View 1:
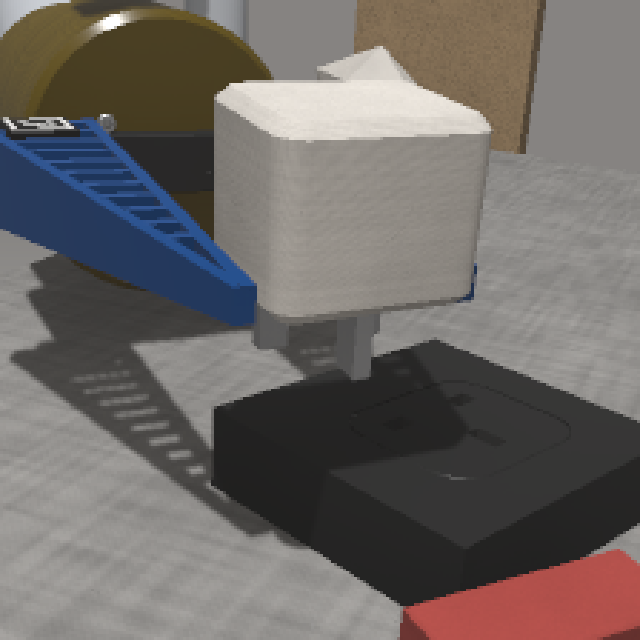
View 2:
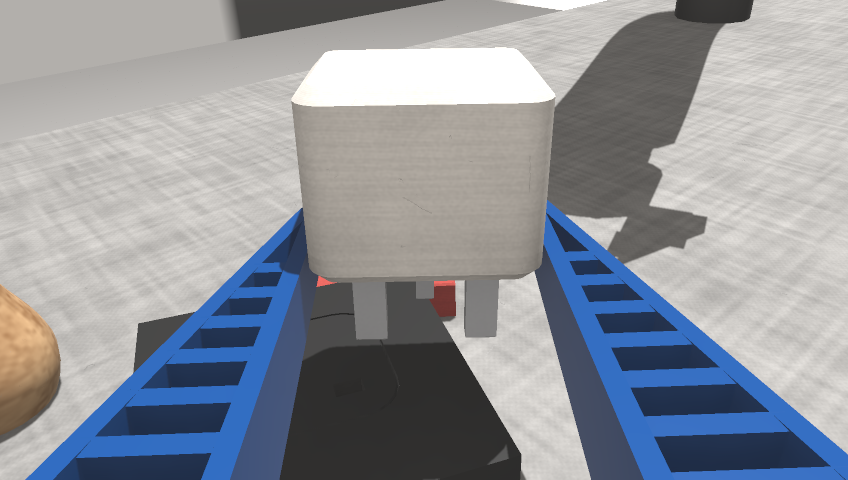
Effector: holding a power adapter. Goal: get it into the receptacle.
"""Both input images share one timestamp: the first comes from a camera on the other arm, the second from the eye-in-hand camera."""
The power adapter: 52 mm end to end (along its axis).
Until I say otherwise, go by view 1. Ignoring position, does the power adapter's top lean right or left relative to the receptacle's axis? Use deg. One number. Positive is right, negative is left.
0
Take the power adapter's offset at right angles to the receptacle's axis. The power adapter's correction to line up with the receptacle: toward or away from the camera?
Away
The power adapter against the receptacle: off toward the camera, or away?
toward the camera
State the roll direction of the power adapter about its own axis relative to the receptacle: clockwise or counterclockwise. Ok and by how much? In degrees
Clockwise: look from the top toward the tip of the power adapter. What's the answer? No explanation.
clockwise, 17°
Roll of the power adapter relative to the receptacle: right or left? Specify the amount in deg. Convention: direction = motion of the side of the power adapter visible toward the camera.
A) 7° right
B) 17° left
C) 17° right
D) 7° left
B
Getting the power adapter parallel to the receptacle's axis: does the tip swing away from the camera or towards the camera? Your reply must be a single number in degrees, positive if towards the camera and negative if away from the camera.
3
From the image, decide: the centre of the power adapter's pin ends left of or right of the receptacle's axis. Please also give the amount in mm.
left, 28.6 mm
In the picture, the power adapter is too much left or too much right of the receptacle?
Too much left
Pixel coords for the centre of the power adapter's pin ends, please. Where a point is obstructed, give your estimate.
(336, 357)
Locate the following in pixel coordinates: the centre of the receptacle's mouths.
(461, 425)
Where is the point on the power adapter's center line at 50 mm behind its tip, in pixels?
(352, 112)
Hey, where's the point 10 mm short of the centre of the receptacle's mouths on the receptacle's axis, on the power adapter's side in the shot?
(466, 385)
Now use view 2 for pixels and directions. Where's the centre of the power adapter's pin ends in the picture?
(425, 308)
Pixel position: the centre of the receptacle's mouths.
(294, 372)
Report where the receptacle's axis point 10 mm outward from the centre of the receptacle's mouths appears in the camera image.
(289, 339)
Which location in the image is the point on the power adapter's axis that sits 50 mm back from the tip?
(422, 78)
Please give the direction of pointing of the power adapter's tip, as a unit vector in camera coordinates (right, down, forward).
[0.01, 0.89, 0.45]
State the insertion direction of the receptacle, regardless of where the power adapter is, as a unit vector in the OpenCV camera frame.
[0.03, 0.87, 0.50]
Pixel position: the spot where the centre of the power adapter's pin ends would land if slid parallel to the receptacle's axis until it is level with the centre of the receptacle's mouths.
(428, 376)
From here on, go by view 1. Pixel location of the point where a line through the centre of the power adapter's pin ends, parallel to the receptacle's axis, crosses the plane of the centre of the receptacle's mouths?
(330, 440)
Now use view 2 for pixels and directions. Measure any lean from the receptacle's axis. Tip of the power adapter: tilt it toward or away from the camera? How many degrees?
Away, 3°
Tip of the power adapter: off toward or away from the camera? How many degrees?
Toward, 3°
